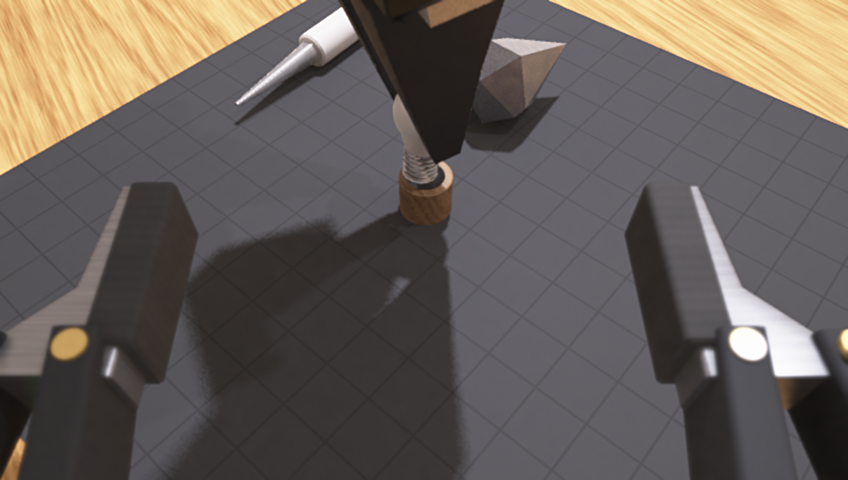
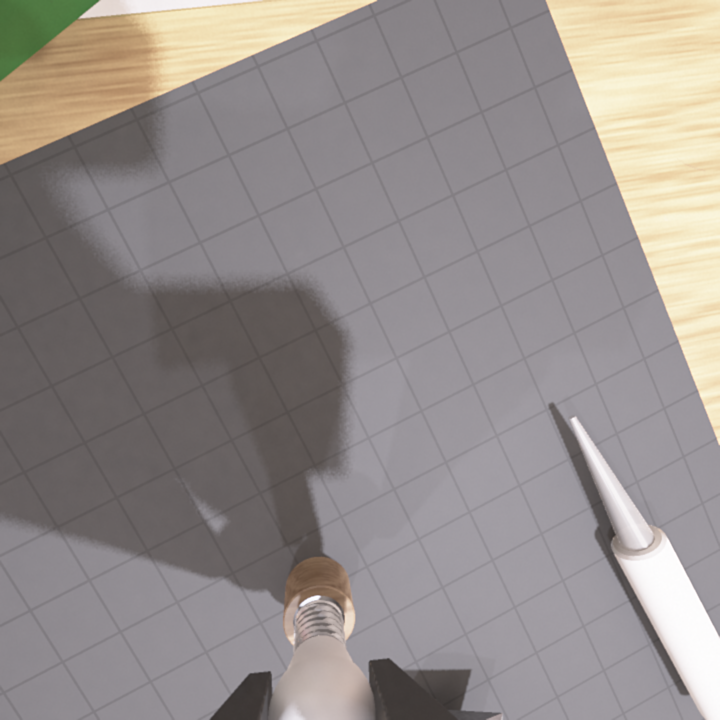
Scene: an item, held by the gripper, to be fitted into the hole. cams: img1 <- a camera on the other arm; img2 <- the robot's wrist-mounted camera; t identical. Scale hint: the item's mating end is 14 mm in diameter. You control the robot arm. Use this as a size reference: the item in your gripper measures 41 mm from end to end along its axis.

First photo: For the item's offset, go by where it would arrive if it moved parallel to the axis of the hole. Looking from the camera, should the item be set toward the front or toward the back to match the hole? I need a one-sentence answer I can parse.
It should be set toward the back.
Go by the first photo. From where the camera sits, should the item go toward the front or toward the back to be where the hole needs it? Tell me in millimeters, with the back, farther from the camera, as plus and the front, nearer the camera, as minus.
+1.1 mm
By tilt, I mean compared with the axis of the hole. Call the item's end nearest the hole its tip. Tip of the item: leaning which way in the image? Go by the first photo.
Left
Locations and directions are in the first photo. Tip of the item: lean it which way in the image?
Right
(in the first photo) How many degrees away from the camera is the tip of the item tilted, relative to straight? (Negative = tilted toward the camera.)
-2°
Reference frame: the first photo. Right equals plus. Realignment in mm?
2.2 mm
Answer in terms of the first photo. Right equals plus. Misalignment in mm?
-2.2 mm
